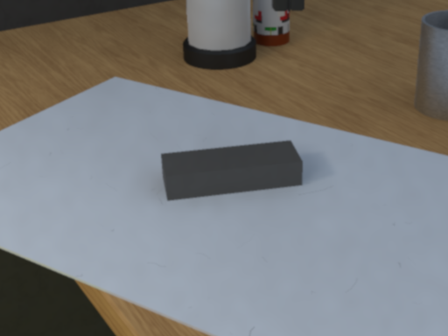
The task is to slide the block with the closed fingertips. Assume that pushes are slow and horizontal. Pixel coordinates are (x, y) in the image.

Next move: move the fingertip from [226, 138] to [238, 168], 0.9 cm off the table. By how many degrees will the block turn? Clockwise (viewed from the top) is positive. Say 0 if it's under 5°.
8
